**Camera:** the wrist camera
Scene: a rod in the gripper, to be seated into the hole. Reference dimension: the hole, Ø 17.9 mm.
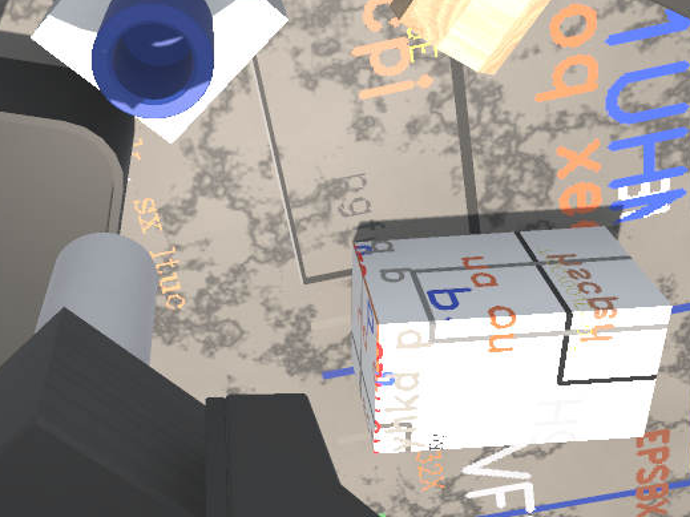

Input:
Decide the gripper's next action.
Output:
Shift the rod 1.1 mm right and 16.1 mm to the near side. Then push it straight in.
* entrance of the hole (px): (152, 63)
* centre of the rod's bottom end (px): (106, 276)
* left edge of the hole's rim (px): (112, 55)
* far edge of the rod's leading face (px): (98, 316)
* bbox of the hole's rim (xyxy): [111, 25, 193, 101]
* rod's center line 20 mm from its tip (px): (88, 363)
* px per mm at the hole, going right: 4.6
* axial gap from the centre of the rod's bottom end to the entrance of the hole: 56.2 mm
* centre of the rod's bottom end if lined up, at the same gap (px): (128, 193)
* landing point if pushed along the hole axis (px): (135, 127)
